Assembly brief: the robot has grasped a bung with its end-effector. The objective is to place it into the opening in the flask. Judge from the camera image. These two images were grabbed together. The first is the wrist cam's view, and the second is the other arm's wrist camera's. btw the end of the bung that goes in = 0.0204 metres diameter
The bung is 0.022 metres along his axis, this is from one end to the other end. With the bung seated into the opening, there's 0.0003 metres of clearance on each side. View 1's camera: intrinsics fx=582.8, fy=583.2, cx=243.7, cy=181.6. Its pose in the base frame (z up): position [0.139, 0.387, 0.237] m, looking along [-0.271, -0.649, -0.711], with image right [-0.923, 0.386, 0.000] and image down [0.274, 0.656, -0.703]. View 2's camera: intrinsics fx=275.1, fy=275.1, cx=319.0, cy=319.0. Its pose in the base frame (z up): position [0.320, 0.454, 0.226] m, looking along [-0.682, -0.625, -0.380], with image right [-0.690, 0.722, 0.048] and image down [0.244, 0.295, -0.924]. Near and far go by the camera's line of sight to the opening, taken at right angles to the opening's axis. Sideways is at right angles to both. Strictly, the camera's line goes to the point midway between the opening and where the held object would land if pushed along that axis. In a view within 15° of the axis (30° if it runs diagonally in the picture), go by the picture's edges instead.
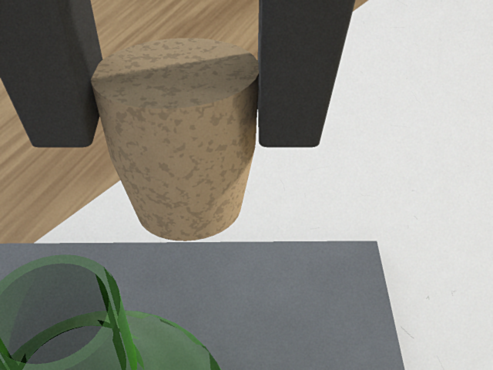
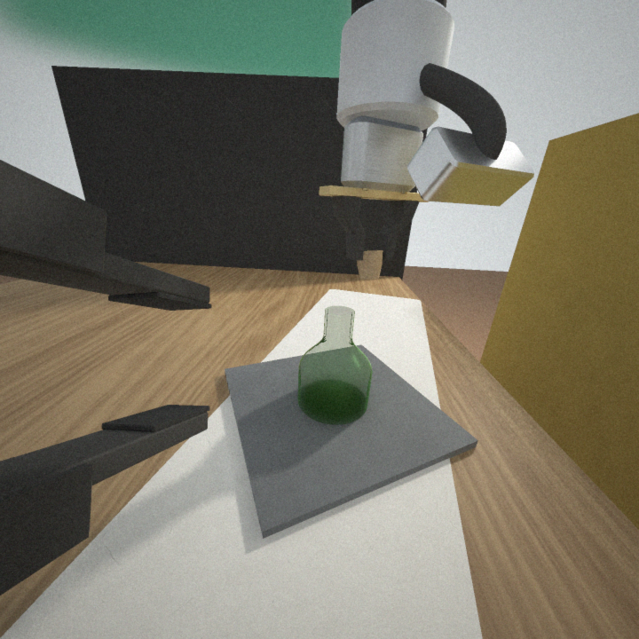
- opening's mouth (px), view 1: (50, 310)
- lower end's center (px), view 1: (189, 207)
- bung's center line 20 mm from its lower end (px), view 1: (177, 86)
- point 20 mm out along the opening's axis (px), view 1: (19, 240)
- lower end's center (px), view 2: (369, 278)
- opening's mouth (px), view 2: (339, 310)
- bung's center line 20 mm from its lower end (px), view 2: (369, 253)
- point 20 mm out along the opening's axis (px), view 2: (341, 287)
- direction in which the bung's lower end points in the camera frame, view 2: [0.05, 0.97, 0.24]
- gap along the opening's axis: 26 mm
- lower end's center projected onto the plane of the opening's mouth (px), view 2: (366, 307)
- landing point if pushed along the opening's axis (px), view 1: (198, 302)
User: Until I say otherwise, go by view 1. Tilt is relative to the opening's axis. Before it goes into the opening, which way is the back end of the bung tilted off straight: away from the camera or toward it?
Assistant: The back end is tilted 10.0° away from the camera.
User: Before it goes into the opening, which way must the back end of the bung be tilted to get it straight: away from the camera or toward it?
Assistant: The back end must be tilted 10.0° toward the camera.
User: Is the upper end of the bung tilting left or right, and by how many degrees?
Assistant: Right, 2.2 degrees
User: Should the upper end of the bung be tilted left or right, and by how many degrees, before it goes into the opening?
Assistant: Left, 2.2 degrees
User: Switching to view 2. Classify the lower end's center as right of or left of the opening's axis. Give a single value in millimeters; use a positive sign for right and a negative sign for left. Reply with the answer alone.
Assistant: 22
